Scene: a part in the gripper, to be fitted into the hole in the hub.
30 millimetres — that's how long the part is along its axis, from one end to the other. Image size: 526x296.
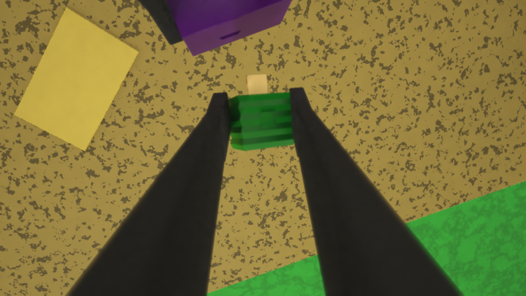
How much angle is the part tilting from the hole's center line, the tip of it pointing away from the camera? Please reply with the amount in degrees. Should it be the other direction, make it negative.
2

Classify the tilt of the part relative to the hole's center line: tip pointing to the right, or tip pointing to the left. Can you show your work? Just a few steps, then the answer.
Tip at x=254, y=75
30 mm back along its center line: x=261, y=146
If it were straight, that would be at x=280, y=141
The difference has a component of 18.8 px to the left
At about 2.32 px/mm, that's 18.8 / 2.32 = 8.1 mm
Its rear end leans asin(8.1 / 30) = 16° that way, so its tip points to the right
So: Right

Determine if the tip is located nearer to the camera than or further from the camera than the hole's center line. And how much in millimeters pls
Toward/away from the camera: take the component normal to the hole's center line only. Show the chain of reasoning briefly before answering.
Tip at x=254, y=75, hole at x=230, y=35
Gap along the axis ≈ 18.6 mm
Pushed straight in, it lands at x=238, y=32
Its miss has a component of 0.4 px further from the camera
Scale that way ≈ 0.66 px/mm
Offset = 0.4 / 0.66 = 0.6 mm
So: 0.6 mm further
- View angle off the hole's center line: 75°
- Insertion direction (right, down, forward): [-0.36, -0.92, -0.12]
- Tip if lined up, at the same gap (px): x=246, y=78
